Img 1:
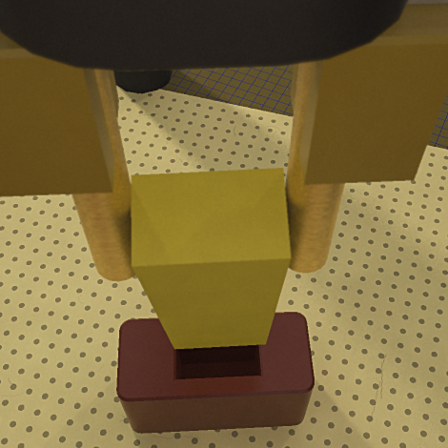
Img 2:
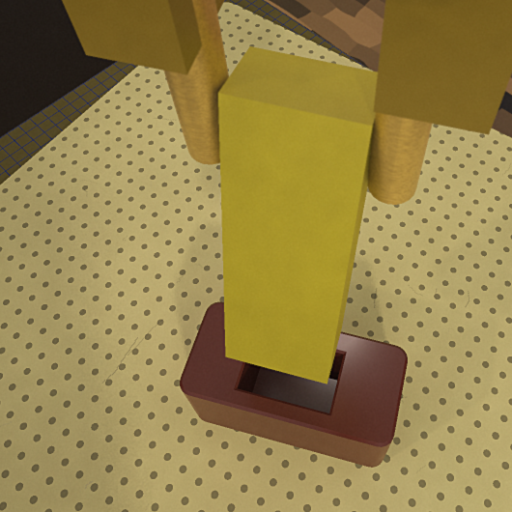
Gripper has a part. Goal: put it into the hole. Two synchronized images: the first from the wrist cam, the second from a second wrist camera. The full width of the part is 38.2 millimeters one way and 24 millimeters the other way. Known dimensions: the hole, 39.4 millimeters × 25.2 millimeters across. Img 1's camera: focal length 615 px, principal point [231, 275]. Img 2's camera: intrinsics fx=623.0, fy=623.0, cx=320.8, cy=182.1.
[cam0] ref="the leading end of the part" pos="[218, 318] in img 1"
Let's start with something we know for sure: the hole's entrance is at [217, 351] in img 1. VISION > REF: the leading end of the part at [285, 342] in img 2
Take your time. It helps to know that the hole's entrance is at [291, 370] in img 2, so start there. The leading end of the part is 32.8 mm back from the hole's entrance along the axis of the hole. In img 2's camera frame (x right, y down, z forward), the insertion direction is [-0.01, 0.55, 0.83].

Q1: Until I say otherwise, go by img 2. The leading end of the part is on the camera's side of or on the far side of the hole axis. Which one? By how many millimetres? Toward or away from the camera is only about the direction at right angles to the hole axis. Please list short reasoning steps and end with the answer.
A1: Img 2: tip at [285, 342], hole at [291, 370]
Img 1: tip at [218, 318], hole at [217, 351]
Let g be the gap along the axis, d the offset away from img 2's camera, and s the offset to the right in img 2
s ≈ -1.0 mm
In img 2 it looks 10.1 mm out along the axis: 0.29 g + 0.96 d + 0.01 s = 10.1
In img 1 it looks 13.8 mm out along the axis: 0.42 g - 0.84 d - 0.35 s = 13.8
Solving: g = 33.1 mm, d = 0.5 mm
Answer: 0.5 mm to the far side
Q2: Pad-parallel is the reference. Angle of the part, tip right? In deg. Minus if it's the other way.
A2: -1
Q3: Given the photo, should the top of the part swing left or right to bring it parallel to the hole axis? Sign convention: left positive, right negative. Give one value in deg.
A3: 7
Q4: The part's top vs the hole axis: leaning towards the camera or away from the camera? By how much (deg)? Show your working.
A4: Tip at [285, 342]
50 mm back along its center line: [292, 254]
If it were straight, that would be at [278, 287]
The difference has a component of 33.9 px away from the camera
At about 2.89 px/mm, that's 33.9 / 2.89 = 11.7 mm
Its top leans asin(11.7 / 50) = 14° that way, so its tip points towards the camera
Answer: 14° away
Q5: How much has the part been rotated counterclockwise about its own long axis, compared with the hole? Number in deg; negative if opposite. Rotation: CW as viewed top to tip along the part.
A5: 0
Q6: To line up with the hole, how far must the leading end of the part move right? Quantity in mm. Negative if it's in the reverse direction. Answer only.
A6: 1.0
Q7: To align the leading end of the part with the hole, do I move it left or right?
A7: Right
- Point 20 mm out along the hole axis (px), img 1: [216, 332]
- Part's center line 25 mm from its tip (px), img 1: [217, 304]
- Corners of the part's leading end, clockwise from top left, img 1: [173, 293], [261, 289], [265, 344], [174, 349]
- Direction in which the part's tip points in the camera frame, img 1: [0.00, 0.29, 0.96]
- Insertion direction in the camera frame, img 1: [0.00, 0.53, 0.85]
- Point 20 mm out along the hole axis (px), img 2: [289, 354]
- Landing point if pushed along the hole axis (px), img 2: [288, 369]
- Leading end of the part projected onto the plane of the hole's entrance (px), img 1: [219, 351]
